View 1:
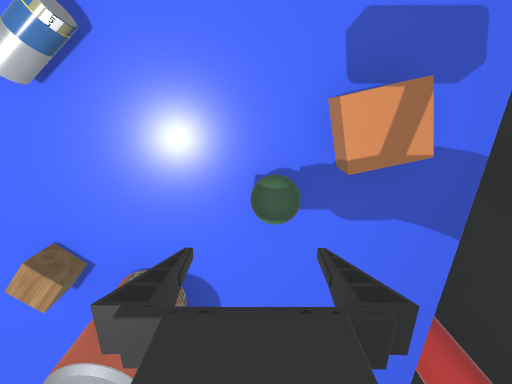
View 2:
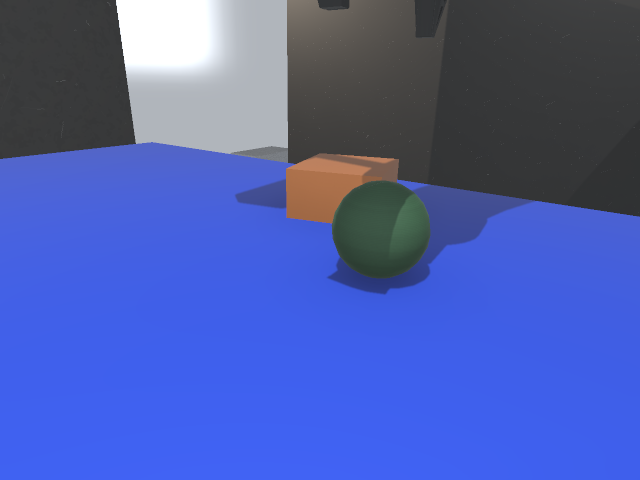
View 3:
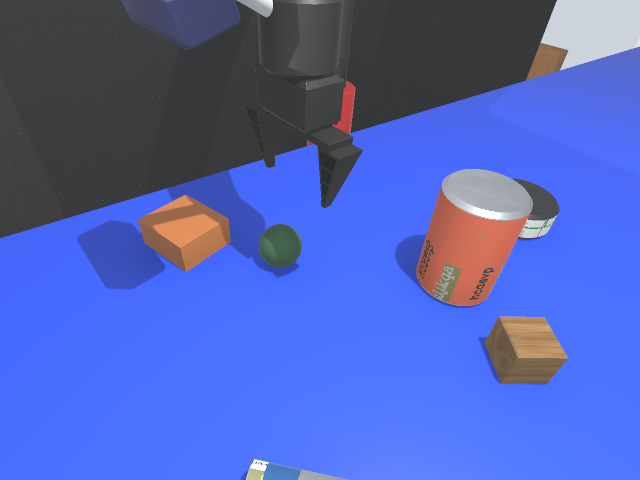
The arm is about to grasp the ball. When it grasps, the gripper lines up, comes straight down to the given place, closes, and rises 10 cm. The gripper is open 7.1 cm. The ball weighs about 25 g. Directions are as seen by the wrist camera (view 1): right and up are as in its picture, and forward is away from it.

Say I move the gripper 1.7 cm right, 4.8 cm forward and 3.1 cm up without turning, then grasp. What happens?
The fingers miss it, and close on air.

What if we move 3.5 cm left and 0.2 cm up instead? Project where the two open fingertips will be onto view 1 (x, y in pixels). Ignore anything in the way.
[132, 249] and [256, 250]

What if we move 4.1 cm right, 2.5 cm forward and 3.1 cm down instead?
[263, 290] and [369, 290]

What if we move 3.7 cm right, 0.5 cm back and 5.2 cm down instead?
[257, 349] and [385, 349]
